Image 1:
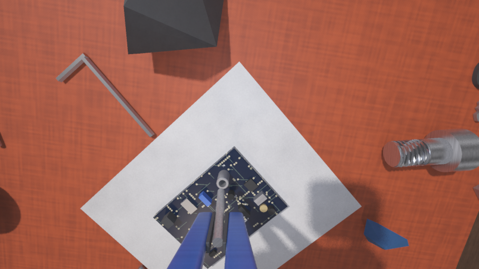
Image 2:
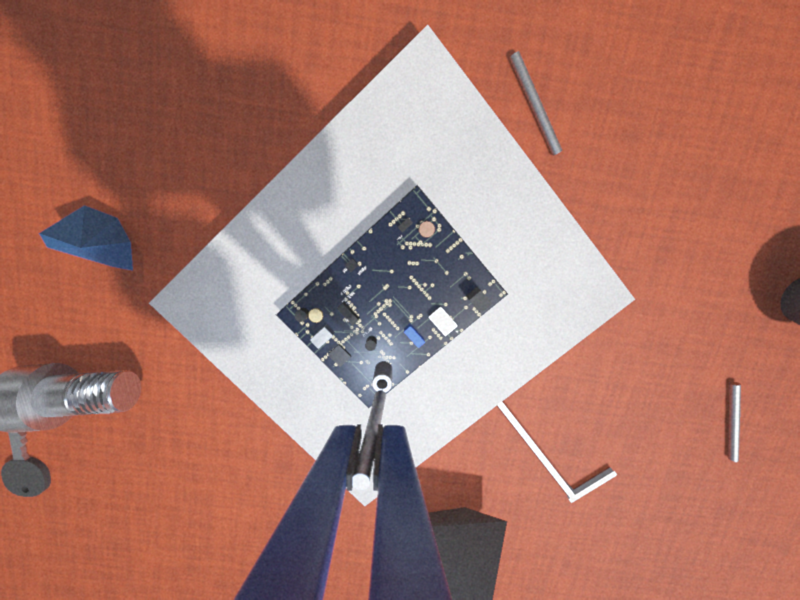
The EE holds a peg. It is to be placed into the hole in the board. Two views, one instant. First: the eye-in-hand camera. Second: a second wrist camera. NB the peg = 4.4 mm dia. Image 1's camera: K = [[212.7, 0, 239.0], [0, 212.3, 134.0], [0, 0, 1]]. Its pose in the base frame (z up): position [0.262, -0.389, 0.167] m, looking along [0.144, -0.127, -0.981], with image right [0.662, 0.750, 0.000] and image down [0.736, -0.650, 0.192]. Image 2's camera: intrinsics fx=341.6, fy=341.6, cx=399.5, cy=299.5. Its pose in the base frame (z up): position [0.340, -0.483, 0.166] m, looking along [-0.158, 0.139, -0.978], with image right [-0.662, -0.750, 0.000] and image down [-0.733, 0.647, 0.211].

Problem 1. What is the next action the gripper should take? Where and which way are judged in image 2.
Tilt the peg's back end 3.1° right, pivoting on its tip. Shift the peg 0.5 mm away from the camera. Then push it straight in.
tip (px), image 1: (221, 191)
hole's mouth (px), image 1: (222, 183)
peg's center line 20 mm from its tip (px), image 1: (220, 209)
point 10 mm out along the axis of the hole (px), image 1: (221, 190)
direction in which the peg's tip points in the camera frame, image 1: [-0.06, -0.19, 0.98]
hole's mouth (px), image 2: (382, 384)
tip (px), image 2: (380, 395)
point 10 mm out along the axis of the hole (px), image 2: (380, 396)
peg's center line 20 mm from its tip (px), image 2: (373, 425)
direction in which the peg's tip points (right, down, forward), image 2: [0.06, -0.21, 0.98]
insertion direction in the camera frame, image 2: [0.00, -0.21, 0.98]
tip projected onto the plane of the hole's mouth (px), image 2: (382, 382)
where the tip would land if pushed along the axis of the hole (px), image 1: (222, 184)
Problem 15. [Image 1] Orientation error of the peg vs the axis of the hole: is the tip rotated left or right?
left
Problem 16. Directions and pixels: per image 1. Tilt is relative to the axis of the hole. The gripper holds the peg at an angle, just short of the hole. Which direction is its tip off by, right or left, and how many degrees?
Left, 3.1 degrees
